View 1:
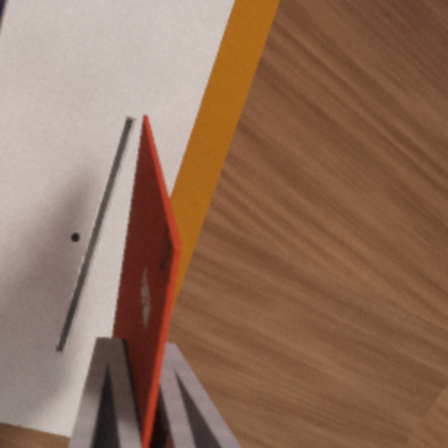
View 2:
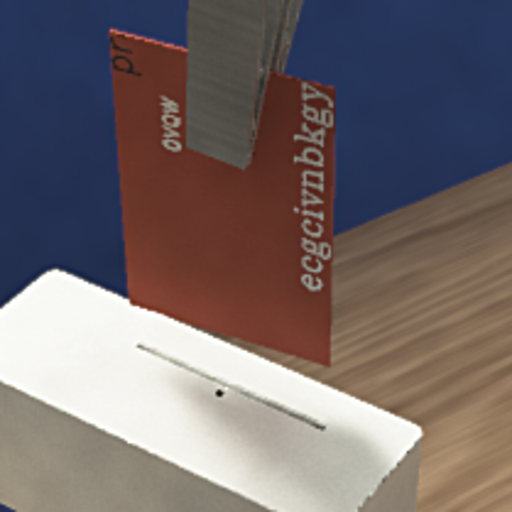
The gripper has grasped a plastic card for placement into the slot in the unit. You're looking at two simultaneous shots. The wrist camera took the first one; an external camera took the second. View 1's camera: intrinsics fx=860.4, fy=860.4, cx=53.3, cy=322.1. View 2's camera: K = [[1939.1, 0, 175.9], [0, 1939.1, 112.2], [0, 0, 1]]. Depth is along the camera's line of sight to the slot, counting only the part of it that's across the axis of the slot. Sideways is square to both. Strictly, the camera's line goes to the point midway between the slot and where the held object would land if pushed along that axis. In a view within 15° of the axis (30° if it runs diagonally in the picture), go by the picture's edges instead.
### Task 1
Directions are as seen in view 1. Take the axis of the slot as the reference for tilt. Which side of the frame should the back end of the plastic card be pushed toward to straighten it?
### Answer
Right

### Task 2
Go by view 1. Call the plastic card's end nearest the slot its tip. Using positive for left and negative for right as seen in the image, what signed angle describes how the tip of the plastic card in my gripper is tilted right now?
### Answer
-6.4°

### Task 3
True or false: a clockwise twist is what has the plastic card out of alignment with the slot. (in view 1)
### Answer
False

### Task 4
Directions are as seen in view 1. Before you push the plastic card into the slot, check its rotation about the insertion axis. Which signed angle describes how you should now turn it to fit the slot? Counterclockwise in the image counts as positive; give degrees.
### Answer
-9.5°

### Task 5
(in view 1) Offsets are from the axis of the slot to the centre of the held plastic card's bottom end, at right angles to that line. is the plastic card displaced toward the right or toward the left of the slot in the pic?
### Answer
toward the right

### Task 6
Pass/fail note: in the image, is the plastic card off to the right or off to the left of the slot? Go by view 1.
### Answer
Off to the right

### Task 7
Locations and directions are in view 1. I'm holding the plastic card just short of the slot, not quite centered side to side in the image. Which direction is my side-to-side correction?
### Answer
Leftward.
